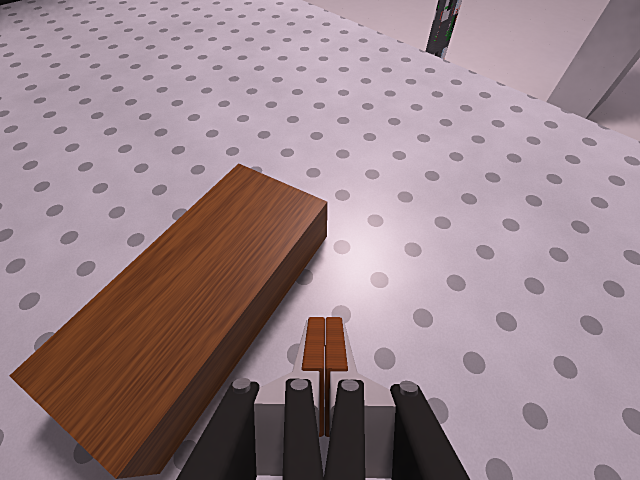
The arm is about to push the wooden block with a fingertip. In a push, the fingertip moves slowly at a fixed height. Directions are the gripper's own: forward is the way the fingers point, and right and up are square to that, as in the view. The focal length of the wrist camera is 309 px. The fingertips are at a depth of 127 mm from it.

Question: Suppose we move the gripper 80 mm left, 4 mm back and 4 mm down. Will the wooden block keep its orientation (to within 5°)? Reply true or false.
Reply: false
